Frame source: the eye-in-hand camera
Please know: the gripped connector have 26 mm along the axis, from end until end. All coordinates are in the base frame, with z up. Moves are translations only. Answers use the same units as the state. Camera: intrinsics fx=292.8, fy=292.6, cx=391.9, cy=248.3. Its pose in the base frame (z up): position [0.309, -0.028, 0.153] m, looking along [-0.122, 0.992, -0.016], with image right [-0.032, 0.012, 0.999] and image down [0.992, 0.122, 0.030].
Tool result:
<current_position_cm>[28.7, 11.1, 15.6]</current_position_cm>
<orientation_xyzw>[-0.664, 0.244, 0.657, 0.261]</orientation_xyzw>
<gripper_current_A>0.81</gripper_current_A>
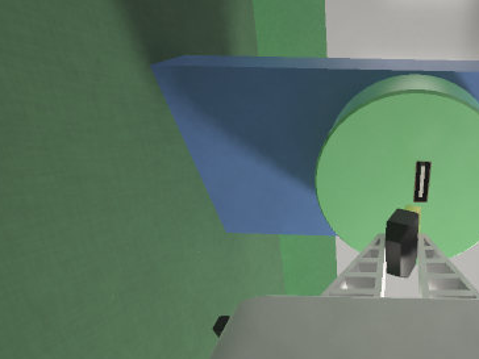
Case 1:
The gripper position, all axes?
[28.7, 11.1, 15.6]
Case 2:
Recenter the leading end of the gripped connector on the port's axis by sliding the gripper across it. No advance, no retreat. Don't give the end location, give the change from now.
[-0.1, -0.1, 0.6]
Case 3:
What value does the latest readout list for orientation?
[-0.664, 0.244, 0.657, 0.261]
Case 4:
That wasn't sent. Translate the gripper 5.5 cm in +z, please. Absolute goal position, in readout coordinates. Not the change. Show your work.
Now at [28.7, 11.1, 15.6]
Move by [0.0, 0.0, 5.5]
x: 28.7 + 0.0 = 28.7
y: 11.1 + 0.0 = 11.1
z: 15.6 + 5.5 = 21.1
Answer: [28.7, 11.1, 21.1]
